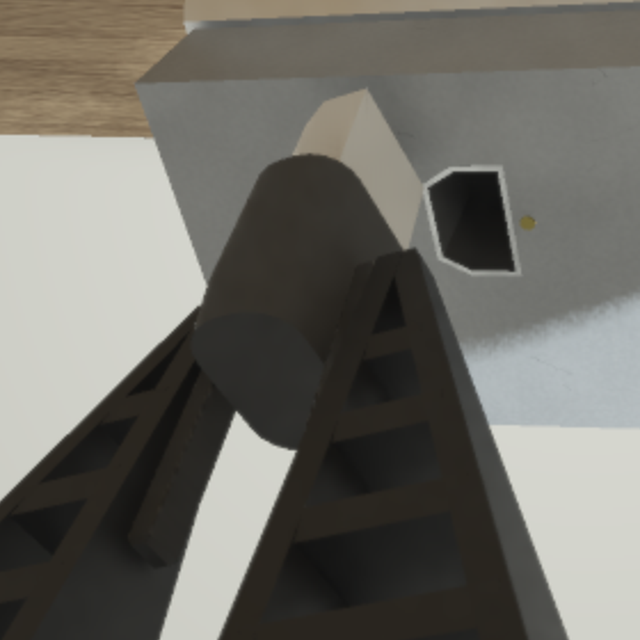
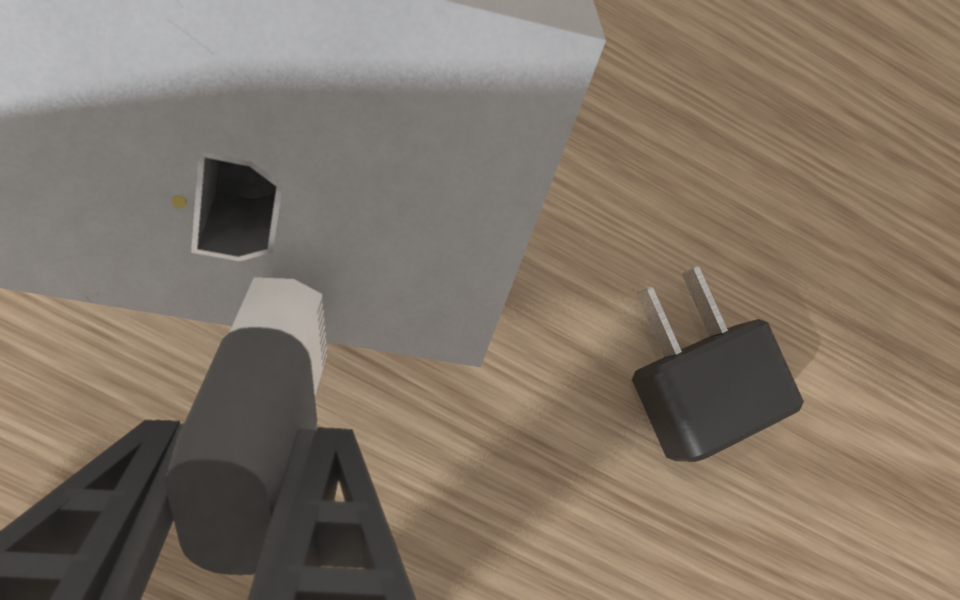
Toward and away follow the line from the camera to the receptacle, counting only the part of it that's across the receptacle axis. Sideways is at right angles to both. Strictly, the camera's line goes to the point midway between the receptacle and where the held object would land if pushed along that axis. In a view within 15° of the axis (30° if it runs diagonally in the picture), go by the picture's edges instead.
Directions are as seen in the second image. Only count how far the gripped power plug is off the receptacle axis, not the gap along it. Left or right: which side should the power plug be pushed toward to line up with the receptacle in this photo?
left
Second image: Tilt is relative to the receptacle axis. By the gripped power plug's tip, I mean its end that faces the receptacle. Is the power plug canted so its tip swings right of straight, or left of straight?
Right
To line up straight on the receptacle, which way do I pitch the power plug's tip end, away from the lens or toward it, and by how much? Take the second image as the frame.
Toward the lens, 5°
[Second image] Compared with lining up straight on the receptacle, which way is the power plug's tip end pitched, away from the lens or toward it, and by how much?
Away from the lens, 5°
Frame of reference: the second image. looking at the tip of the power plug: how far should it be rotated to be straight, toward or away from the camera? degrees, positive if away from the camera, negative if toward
-5°
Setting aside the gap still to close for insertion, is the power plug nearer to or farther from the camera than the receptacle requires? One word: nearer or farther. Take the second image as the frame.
farther
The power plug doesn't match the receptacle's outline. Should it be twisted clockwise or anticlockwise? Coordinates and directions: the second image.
clockwise
